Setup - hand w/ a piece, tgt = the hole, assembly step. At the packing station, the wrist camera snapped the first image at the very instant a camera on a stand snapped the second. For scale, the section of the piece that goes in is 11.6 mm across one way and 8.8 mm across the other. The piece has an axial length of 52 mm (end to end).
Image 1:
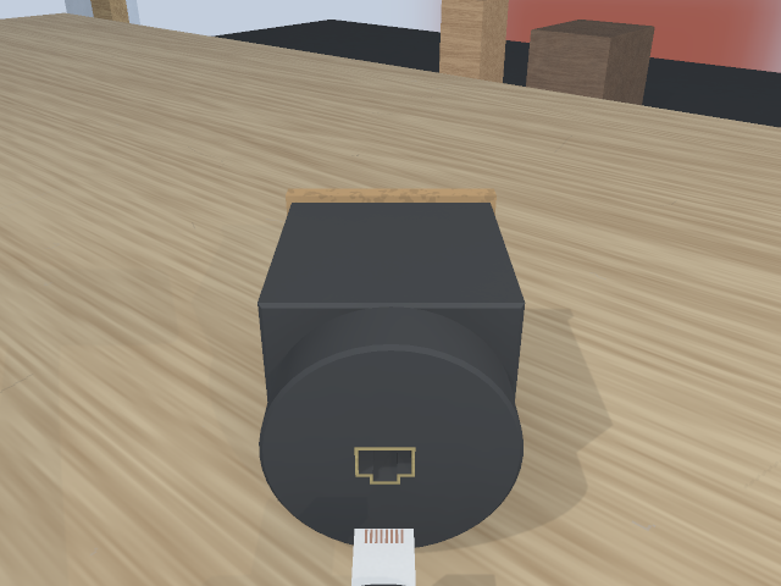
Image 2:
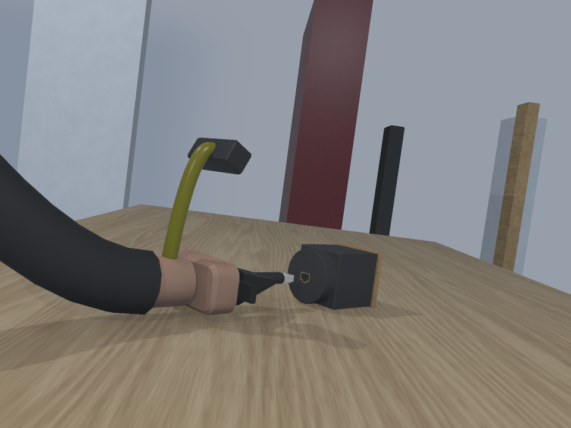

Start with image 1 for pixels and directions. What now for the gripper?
It's lined up and straight, so push it straight in.
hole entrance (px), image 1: (385, 462)
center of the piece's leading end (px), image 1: (384, 539)
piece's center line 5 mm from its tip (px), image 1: (384, 559)
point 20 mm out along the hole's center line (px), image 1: (384, 530)
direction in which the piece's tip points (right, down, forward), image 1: [0.00, -0.47, 0.88]
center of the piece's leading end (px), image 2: (290, 277)
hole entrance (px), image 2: (304, 276)
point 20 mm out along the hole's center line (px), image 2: (291, 277)
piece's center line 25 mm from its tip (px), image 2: (272, 277)
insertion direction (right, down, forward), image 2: [0.73, 0.05, 0.68]
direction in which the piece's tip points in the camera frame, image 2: [0.73, 0.05, 0.68]
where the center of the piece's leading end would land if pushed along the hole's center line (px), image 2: (304, 276)
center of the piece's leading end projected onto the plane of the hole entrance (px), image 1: (384, 462)
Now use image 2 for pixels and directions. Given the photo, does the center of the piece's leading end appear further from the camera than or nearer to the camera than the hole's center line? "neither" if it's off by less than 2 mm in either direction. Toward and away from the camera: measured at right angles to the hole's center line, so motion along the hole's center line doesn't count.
neither
